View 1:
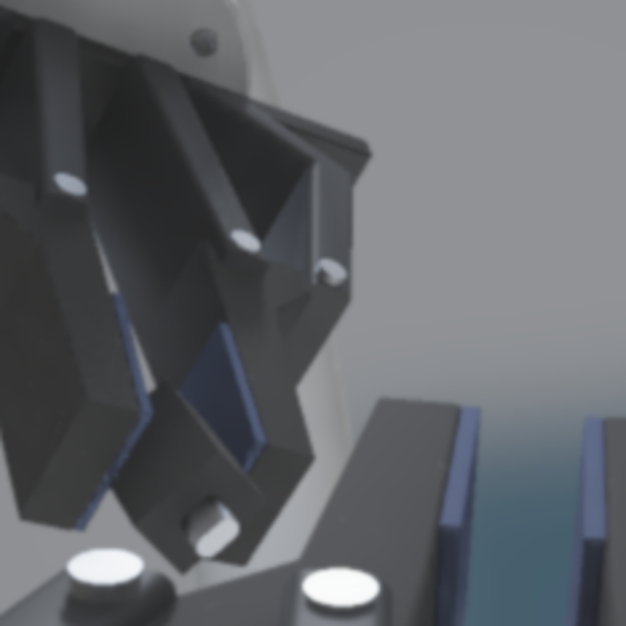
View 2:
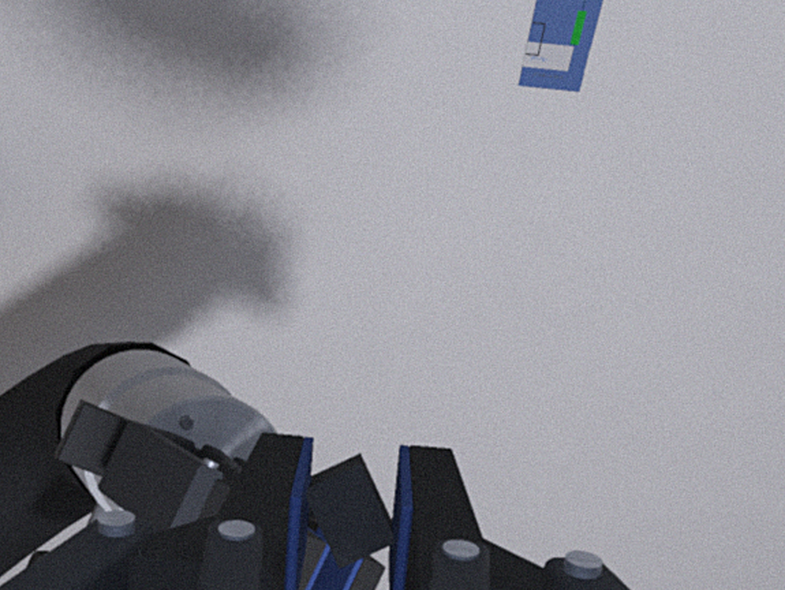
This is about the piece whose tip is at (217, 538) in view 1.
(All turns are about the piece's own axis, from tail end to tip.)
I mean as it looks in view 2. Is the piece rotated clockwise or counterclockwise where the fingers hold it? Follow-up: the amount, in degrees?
29.8° counterclockwise
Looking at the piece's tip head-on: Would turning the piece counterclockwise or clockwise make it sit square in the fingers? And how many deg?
29.8° counterclockwise
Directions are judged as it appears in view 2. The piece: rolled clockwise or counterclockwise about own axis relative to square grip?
Counterclockwise
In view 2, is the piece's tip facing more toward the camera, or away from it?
Away
